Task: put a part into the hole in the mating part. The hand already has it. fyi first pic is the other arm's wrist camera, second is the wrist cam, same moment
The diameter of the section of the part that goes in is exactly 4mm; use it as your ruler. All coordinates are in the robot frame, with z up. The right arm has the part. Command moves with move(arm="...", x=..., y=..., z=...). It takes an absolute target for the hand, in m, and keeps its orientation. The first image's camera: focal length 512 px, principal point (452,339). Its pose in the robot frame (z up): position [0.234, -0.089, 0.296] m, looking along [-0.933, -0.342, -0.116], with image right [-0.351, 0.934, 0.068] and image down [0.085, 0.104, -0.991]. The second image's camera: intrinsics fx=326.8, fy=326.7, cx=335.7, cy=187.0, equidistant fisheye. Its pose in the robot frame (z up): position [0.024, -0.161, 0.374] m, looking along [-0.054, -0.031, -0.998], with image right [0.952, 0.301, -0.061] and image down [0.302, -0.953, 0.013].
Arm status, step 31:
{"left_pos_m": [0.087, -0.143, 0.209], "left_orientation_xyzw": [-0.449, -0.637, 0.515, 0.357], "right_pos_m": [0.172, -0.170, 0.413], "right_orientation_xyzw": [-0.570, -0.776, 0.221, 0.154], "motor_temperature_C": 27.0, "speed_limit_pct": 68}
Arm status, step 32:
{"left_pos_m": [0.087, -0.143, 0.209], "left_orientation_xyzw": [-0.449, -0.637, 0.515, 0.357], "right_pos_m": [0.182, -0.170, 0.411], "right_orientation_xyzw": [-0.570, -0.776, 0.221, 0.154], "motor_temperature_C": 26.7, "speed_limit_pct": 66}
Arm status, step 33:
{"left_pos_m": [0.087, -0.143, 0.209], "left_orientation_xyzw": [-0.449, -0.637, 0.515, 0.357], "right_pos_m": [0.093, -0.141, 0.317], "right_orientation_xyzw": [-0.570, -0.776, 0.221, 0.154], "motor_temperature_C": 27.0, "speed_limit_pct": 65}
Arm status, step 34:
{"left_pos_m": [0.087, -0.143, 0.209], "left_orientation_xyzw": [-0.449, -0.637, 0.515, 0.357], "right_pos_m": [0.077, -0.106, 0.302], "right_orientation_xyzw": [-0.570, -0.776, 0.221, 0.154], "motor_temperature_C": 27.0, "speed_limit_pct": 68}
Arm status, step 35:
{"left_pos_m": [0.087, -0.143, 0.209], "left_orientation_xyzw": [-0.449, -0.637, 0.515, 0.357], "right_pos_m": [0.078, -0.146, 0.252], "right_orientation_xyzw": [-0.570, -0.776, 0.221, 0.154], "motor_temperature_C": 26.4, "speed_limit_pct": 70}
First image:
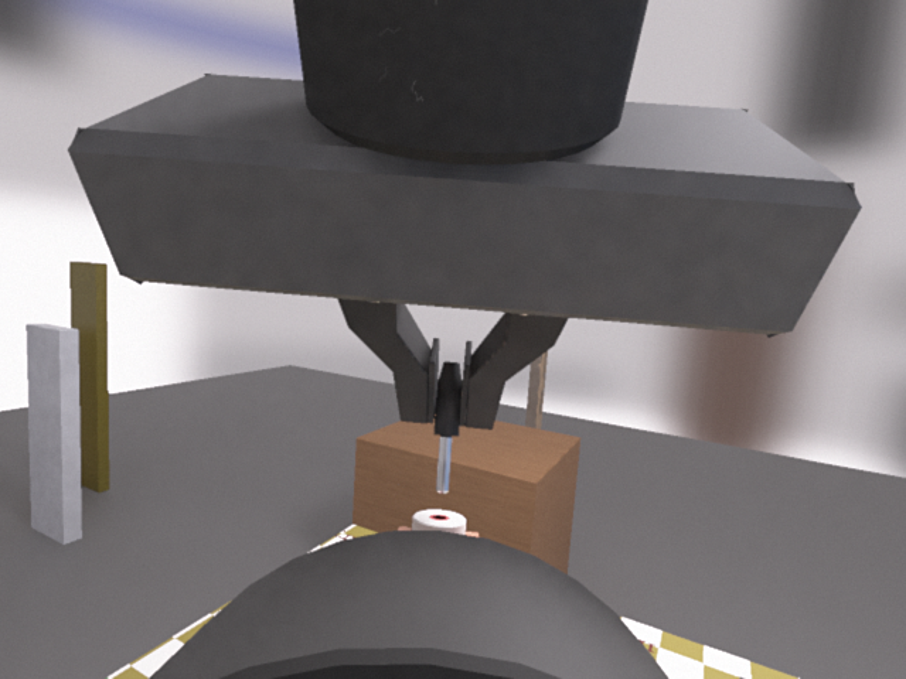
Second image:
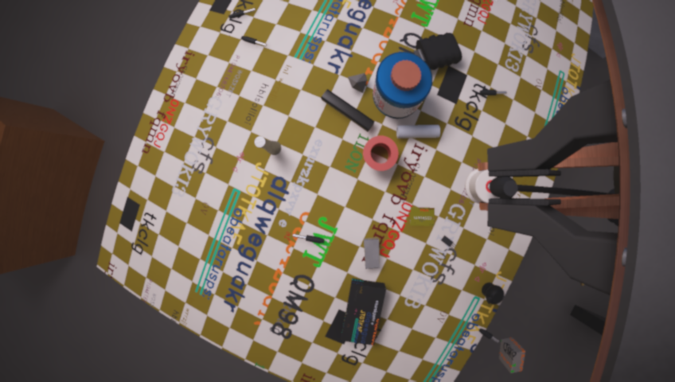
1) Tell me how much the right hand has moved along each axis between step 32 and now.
[-0.104, 0.024, -0.159]
